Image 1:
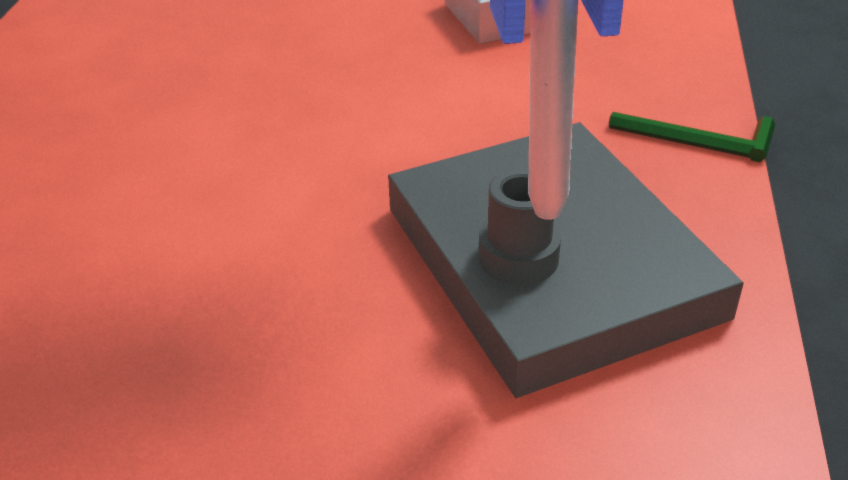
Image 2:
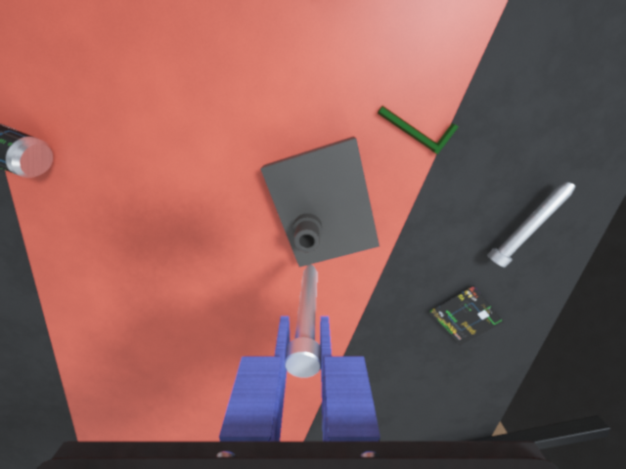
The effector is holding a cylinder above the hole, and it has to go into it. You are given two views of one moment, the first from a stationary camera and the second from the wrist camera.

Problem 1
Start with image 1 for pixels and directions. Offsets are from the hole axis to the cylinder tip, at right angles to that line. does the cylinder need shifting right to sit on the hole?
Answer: no

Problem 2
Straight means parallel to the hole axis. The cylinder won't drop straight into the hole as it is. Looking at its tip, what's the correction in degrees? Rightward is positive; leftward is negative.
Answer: -2°

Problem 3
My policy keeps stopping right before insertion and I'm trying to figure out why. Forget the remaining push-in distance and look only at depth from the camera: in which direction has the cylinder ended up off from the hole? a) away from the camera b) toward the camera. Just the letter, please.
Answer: b

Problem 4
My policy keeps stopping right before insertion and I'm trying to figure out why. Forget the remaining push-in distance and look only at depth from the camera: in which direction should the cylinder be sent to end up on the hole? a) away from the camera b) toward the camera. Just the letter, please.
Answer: a

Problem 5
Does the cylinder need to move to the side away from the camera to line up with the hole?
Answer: Yes
